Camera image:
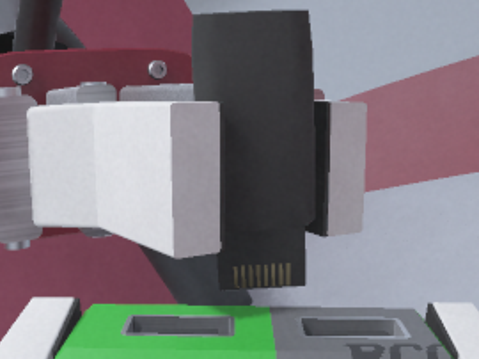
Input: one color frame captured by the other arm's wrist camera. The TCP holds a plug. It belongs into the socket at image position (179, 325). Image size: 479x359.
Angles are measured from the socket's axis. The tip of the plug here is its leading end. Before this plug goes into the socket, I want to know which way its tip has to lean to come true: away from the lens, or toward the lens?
Toward the lens

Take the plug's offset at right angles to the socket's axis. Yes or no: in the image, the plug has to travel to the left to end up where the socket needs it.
Yes

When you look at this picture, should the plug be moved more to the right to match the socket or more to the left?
left

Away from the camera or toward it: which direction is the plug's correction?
Toward the camera.

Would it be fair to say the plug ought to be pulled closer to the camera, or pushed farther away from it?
pulled

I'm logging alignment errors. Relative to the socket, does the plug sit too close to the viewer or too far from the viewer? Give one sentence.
It sits too far from the viewer.

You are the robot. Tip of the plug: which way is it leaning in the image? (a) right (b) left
a

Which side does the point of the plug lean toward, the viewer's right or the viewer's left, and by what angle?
The viewer's right, 4°

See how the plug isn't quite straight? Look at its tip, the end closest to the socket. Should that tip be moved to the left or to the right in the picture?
Left

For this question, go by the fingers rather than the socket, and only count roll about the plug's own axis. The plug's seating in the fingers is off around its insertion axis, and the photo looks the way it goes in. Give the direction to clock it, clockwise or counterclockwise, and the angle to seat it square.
counterclockwise, 29°
